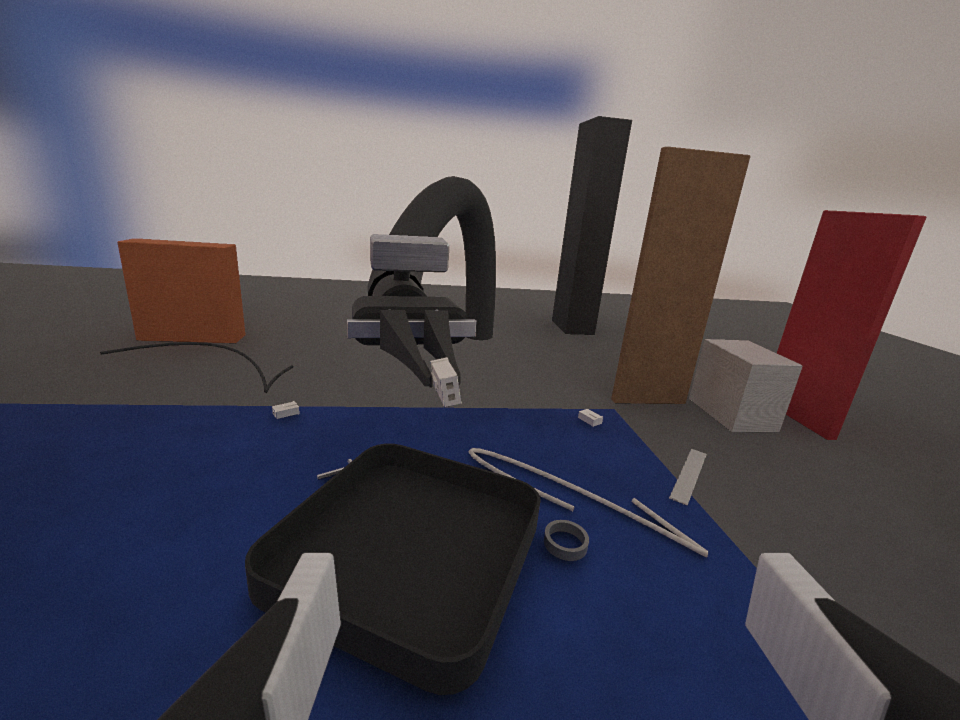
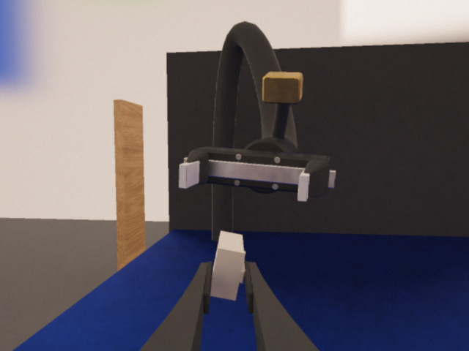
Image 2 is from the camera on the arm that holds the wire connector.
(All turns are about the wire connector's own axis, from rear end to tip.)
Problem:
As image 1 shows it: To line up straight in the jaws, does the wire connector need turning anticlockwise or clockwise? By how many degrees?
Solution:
clockwise, 11 degrees
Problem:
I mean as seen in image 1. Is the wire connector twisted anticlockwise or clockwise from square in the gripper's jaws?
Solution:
anticlockwise
